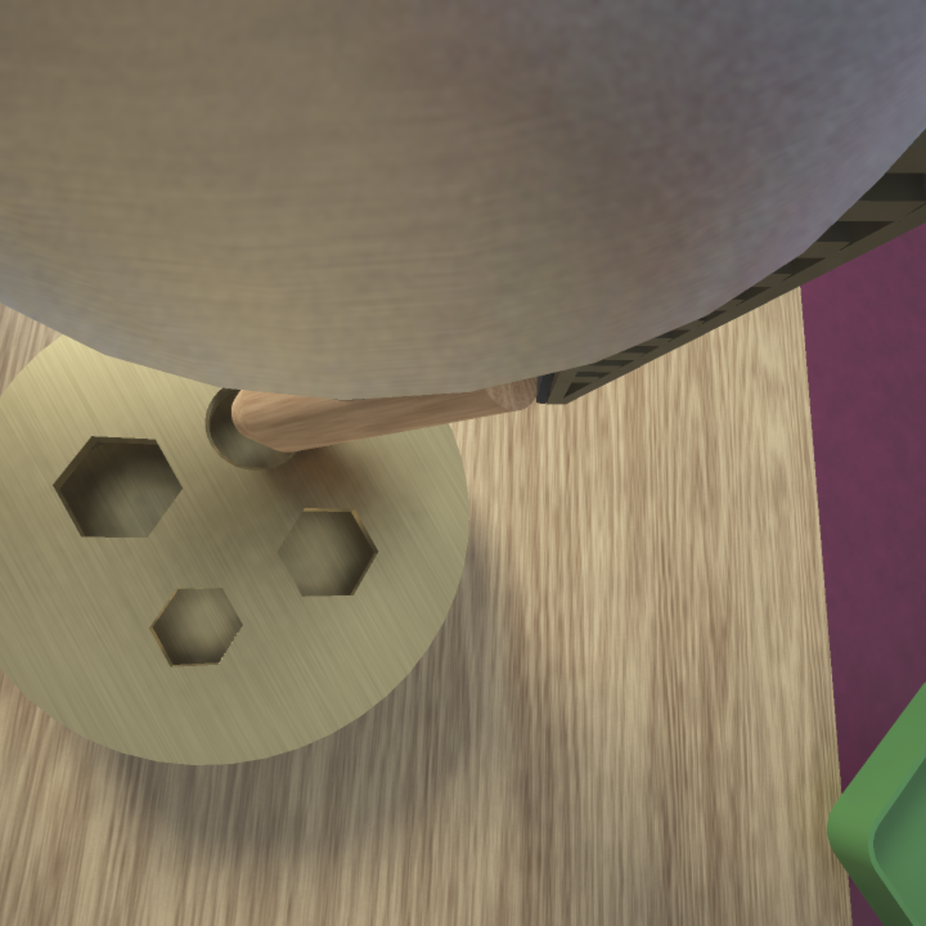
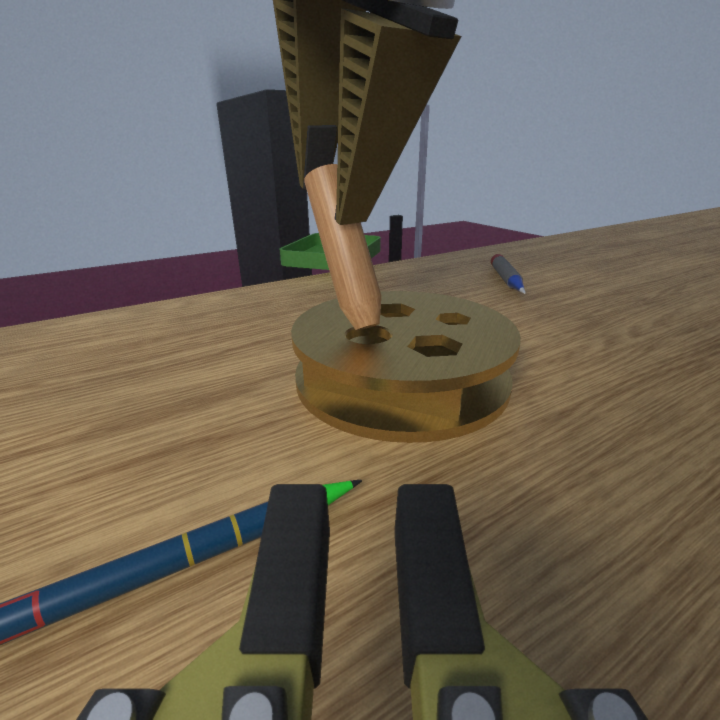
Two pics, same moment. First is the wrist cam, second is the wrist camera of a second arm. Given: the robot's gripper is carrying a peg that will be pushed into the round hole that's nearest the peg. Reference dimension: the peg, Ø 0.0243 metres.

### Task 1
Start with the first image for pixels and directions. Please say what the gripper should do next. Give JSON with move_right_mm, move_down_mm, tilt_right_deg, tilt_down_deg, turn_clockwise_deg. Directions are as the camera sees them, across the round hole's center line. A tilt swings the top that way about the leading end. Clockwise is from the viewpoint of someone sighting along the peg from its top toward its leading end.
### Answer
{"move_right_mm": 0.8, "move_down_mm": 1.1, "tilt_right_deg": -31, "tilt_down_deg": -2, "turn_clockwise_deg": 0}
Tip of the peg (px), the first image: [254, 414]
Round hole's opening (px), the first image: [256, 423]
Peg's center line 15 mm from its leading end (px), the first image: [286, 406]
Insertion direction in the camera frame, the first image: [-0.32, 0.21, 0.92]
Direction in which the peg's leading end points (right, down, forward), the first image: [-0.77, 0.11, 0.63]
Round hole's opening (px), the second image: [368, 333]
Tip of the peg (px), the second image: [367, 326]
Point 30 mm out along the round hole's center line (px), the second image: [368, 282]
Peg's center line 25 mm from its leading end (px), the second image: [355, 283]
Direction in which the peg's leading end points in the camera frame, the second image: [0.27, 0.96, 0.00]
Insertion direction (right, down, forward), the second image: [0.01, 0.88, 0.47]
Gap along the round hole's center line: 4.8 mm
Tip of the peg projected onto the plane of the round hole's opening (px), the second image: [367, 334]
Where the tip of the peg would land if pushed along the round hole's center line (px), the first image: [254, 419]
